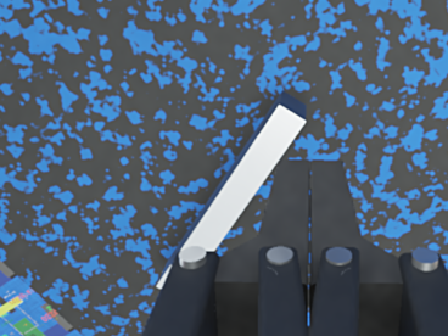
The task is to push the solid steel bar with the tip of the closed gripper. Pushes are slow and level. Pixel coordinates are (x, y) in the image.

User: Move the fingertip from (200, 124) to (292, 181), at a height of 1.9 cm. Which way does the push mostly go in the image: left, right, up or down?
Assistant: right

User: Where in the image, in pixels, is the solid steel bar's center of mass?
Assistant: (229, 197)

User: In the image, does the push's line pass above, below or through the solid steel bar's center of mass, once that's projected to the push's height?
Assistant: Above it

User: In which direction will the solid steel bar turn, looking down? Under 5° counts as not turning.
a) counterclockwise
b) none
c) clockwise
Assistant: c
